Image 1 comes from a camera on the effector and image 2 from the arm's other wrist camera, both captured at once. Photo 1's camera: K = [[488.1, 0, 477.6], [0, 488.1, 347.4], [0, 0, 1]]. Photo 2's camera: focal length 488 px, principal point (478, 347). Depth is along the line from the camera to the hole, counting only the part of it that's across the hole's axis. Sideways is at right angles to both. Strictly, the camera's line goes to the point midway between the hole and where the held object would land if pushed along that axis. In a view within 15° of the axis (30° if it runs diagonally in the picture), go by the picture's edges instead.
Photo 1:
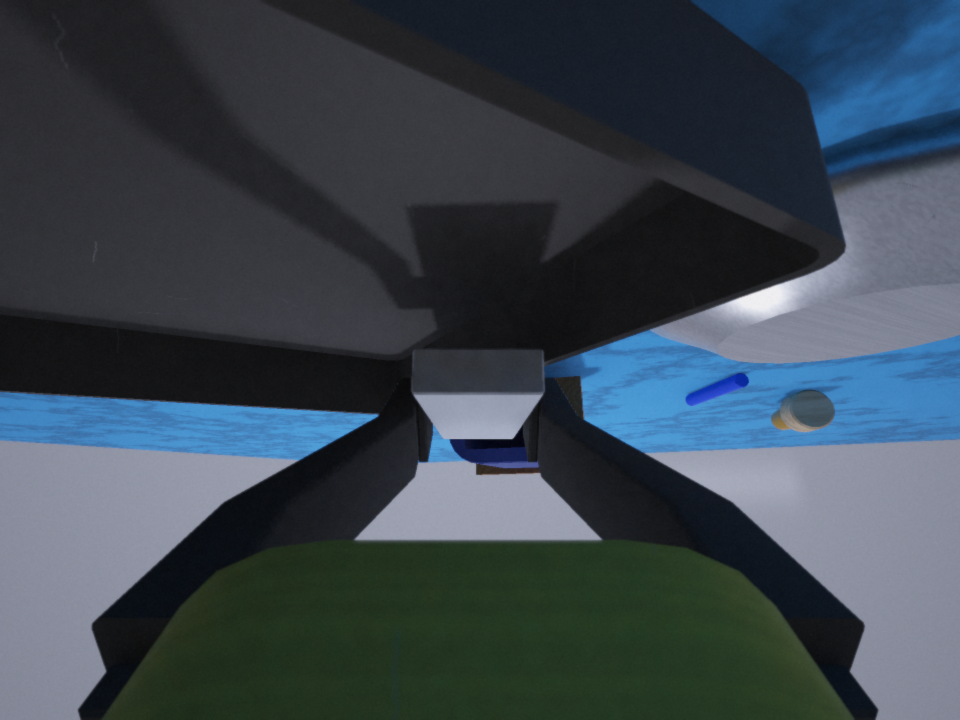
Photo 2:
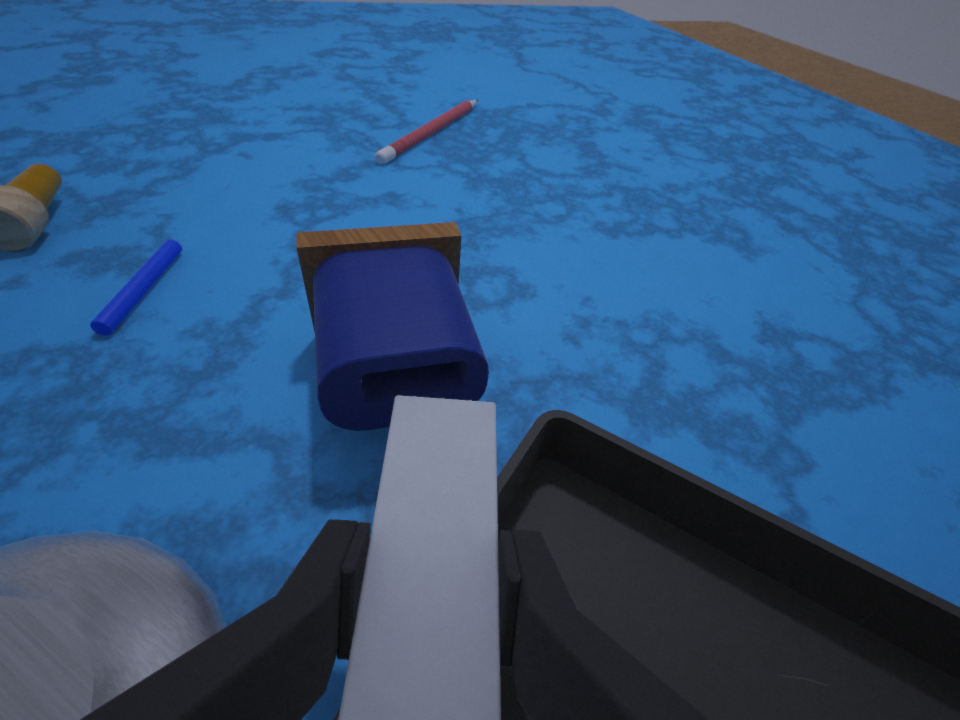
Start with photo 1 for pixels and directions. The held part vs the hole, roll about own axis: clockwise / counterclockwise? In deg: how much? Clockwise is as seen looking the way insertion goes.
Clockwise, 1 degree

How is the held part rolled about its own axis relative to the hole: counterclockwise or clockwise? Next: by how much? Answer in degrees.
Clockwise, 1 degree

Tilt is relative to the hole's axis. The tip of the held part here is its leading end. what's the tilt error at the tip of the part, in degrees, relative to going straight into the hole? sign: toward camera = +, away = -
-14°

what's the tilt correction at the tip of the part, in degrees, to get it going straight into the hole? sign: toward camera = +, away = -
+14°

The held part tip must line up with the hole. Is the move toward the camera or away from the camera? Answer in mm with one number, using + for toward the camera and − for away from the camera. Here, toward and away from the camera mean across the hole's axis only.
6.0

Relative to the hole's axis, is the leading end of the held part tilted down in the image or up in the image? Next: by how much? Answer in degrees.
Down, 7 degrees

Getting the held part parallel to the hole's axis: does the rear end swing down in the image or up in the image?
Down
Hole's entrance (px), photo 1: (500, 432)
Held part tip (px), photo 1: (478, 425)
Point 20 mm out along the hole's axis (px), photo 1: (486, 425)
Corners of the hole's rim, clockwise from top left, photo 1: (464, 418), (537, 414), (538, 446), (464, 449)
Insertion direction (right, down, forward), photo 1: [0.27, 0.26, 0.93]
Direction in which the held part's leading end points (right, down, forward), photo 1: [0.00, 0.28, 0.96]
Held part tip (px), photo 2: (445, 409)
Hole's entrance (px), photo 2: (415, 382)
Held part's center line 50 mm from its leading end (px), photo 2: (427, 632)
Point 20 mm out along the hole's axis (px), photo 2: (430, 446)
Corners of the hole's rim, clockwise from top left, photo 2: (360, 374), (467, 360), (465, 388), (364, 403)
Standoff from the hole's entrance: 8.9 mm
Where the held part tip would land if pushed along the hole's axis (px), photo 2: (437, 382)
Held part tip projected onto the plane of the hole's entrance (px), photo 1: (484, 428)
